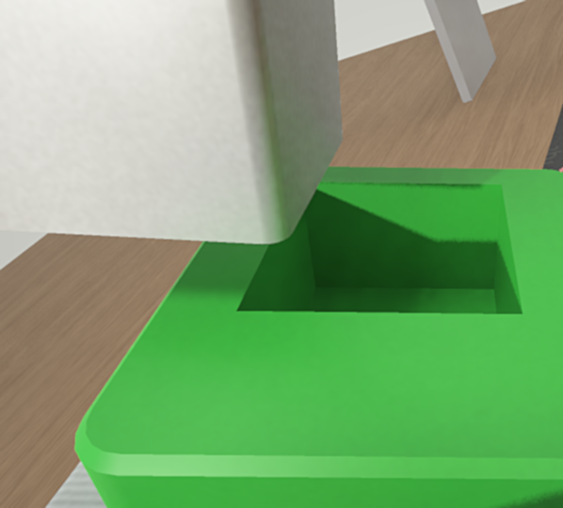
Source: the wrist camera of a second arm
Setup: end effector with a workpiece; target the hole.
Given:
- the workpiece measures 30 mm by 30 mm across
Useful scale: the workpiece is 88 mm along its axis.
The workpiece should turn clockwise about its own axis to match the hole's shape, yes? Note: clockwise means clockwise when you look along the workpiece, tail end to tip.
no
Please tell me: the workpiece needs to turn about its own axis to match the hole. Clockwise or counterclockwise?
counterclockwise
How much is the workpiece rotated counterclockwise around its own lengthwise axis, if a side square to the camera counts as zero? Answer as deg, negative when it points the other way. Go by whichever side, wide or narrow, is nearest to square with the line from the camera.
-27.2
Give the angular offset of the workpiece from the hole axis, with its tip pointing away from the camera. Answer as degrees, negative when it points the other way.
-1.2
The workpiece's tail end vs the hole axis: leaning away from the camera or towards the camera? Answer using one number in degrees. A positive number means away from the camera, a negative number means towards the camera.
1.2
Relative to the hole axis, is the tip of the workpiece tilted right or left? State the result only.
left
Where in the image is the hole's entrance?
(392, 236)
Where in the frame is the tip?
(194, 172)
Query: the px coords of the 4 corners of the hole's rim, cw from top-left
(300, 181), (501, 184), (522, 314), (236, 311)
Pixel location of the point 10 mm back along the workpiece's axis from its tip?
(176, 87)
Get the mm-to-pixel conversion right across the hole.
7.7
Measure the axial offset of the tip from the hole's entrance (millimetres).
9.2
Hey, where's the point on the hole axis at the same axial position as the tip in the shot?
(388, 171)
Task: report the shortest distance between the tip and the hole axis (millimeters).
22.8
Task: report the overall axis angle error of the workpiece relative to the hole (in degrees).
2.3
